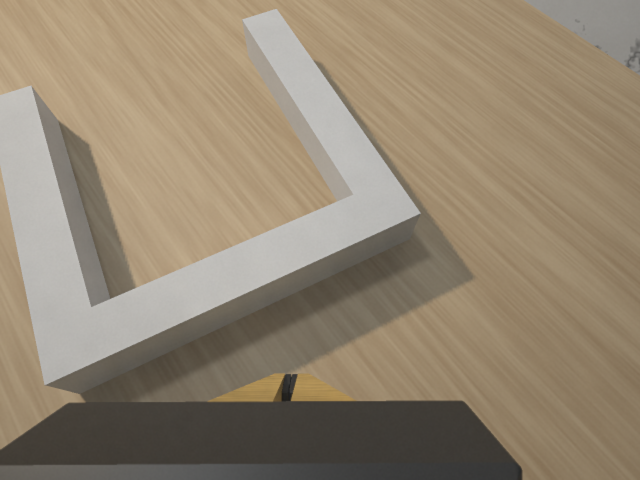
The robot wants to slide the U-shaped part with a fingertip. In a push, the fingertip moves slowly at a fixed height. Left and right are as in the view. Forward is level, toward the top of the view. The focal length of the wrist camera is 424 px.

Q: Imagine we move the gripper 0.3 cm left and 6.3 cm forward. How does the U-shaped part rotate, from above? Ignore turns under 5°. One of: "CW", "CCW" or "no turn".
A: CCW
